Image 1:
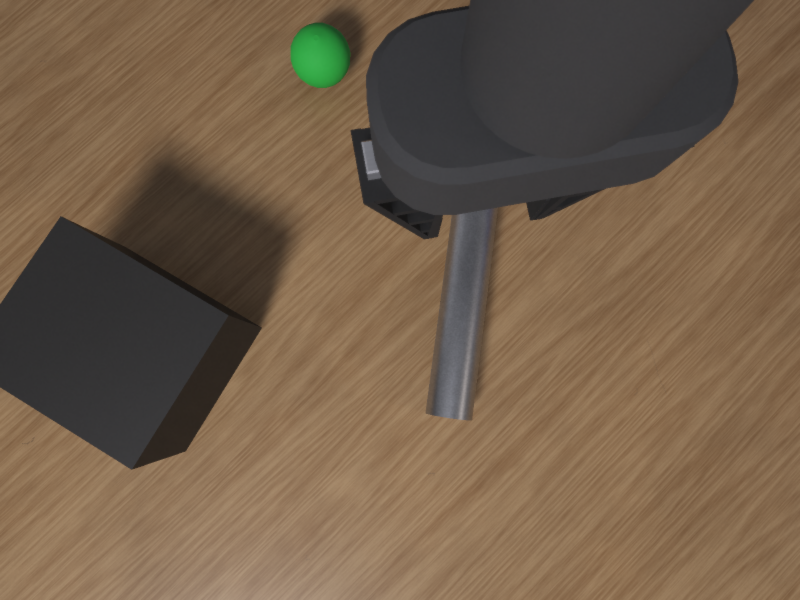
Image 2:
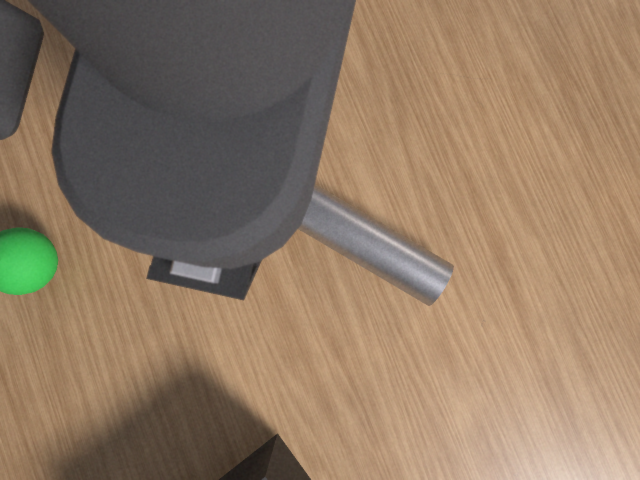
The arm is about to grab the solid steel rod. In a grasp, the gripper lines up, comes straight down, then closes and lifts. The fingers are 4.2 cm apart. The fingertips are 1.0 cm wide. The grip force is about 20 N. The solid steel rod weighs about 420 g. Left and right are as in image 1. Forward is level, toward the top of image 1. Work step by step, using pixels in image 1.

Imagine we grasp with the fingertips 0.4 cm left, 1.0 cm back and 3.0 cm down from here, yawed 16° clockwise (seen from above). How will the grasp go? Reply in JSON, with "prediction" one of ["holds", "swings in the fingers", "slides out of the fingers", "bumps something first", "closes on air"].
Open fingertips: [423, 249] and [506, 258]
Their height above the table: 2.9 cm
Way in: clear.
Between the pads: nothing. They close 0.5 cm short of it.
Answer: {"prediction": "closes on air"}
